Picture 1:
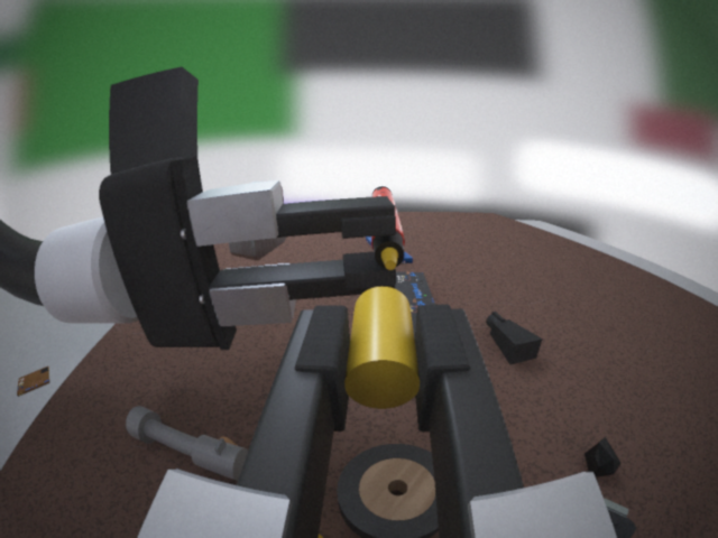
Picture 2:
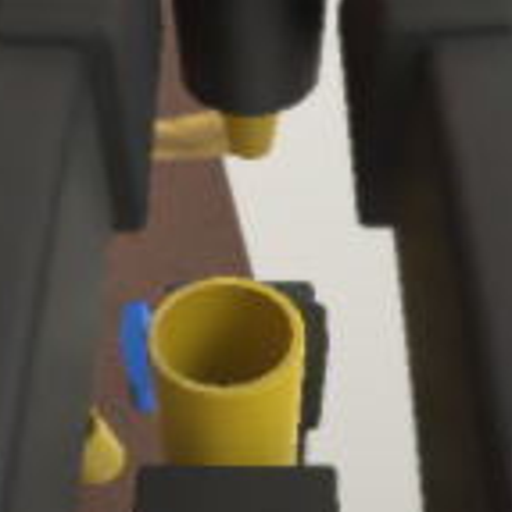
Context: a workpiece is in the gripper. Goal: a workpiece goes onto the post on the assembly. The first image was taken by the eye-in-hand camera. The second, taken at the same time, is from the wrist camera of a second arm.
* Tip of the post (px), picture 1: (390, 265)
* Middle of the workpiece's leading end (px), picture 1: (382, 310)
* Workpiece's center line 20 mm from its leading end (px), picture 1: (382, 351)
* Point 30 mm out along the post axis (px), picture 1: (395, 306)
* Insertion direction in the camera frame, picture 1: [0.04, -0.44, 0.90]
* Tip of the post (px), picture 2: (251, 145)
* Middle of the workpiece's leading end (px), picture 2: (224, 333)
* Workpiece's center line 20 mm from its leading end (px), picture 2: (226, 418)
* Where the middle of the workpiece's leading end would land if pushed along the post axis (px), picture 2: (219, 173)
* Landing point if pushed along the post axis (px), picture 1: (380, 271)
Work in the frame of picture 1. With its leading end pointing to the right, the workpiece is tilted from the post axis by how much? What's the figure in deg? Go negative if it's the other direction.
+1
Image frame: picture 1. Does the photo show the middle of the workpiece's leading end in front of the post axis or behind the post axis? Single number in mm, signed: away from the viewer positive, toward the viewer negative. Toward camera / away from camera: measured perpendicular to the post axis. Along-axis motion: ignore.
+2.7
